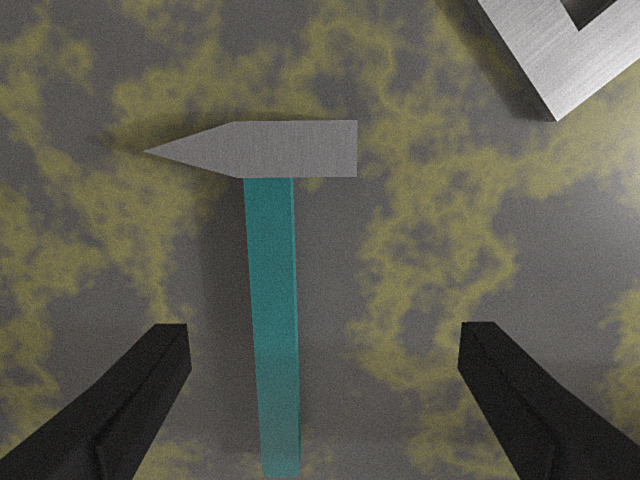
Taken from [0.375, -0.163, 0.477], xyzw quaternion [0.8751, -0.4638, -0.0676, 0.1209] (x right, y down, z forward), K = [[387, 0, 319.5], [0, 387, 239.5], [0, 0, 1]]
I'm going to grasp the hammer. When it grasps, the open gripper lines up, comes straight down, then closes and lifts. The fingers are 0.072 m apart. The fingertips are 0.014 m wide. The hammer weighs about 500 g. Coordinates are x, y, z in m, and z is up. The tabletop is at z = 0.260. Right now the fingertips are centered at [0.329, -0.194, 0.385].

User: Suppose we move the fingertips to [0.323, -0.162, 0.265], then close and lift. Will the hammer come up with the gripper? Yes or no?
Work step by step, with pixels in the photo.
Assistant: Open fingertips: [204, 209] and [333, 208]
Their height above the table: 0.005 m
Way in: clear.
The fingers overlap it by 0.015 m from their tips.
Width at the pads: 0.023 m
Once gripped, the pads press on it head-on.
Weight: about 500 g
Center of mass: [274, 172], 0.022 m horizontally from the middle of where it's gripped
The pads can hold that.
Answer: Yes

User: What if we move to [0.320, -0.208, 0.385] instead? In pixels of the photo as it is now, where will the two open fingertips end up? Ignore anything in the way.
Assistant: [216, 394] and [476, 393]

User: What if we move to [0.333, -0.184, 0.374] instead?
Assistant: [177, 296] and [425, 294]

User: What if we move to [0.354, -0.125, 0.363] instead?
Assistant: [43, 116] and [298, 113]

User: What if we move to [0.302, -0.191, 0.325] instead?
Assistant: [198, 312] and [365, 311]
